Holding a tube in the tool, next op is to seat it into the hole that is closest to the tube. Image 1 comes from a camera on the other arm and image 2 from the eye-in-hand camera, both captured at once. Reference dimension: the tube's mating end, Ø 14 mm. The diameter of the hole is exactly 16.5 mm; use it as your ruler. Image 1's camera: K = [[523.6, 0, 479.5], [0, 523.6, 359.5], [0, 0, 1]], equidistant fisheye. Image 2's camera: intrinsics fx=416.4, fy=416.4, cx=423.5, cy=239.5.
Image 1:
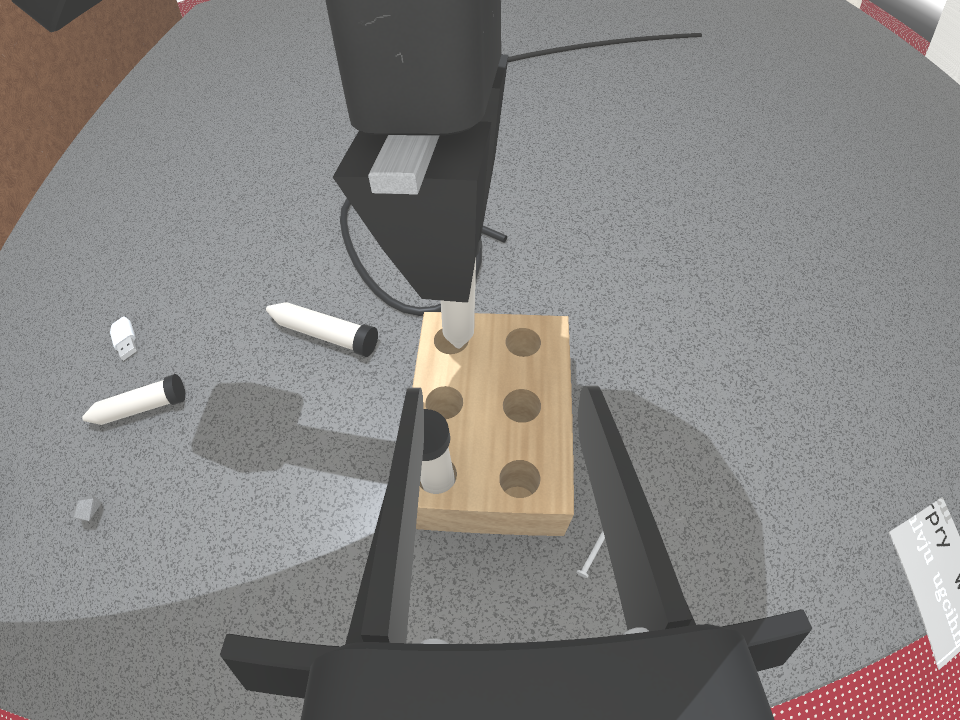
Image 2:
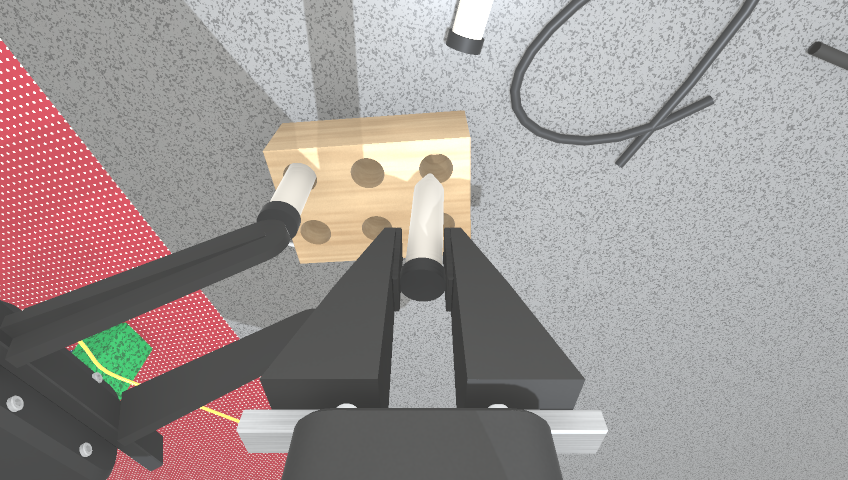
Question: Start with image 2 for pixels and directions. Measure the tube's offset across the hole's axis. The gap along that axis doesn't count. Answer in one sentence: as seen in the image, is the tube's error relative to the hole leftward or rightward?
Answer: Its error is leftward.
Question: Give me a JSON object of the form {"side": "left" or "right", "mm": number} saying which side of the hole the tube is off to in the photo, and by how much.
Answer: {"side": "left", "mm": 3.1}
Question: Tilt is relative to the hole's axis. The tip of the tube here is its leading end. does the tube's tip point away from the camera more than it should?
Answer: no
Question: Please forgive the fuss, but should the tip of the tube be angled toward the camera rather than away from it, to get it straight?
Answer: No
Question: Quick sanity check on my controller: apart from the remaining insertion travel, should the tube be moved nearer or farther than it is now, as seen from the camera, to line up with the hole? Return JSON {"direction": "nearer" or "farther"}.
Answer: {"direction": "nearer"}
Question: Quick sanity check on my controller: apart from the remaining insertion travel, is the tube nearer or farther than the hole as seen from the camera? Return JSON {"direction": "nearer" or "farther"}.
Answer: {"direction": "farther"}
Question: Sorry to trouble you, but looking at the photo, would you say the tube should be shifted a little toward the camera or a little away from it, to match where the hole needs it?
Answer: toward
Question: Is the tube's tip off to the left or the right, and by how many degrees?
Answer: The right, 3°
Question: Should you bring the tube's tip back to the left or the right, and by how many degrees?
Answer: The left, 3°
